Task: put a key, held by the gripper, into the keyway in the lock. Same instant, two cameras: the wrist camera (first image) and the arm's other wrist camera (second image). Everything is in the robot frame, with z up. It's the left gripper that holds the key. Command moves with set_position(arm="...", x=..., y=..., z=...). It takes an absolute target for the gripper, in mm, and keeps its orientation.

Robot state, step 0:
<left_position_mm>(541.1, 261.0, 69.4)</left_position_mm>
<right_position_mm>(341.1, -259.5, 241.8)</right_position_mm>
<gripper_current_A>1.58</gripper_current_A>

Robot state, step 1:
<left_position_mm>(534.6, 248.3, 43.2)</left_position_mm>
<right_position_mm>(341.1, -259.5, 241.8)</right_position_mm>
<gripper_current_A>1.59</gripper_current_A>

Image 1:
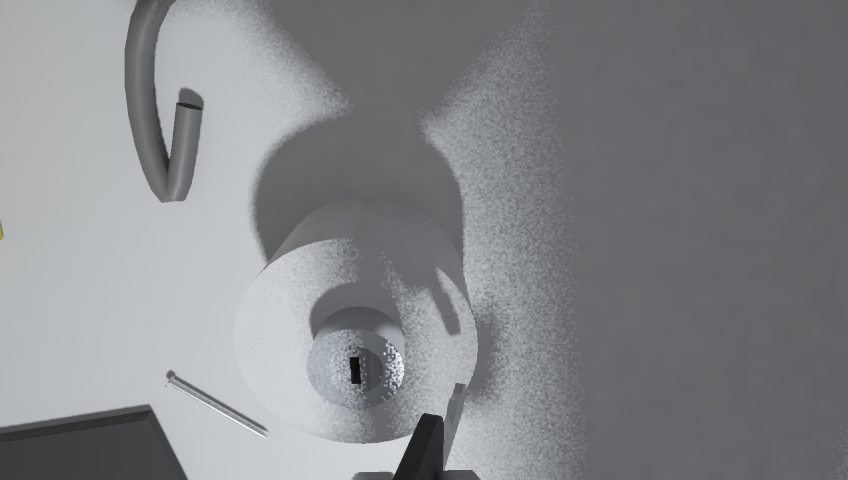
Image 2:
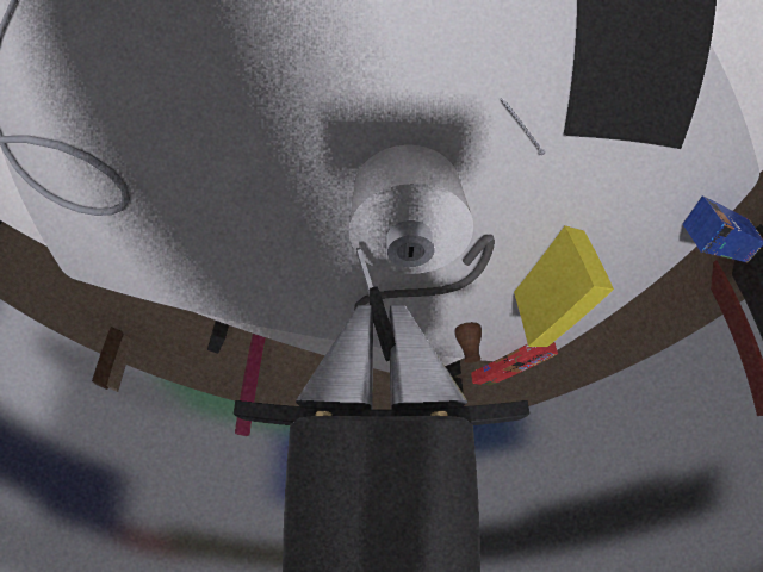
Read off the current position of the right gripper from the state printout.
(341.1, -259.5, 241.8)
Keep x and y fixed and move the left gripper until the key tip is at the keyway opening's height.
set_position(arm="left", x=534.6, y=248.3, z=41.3)
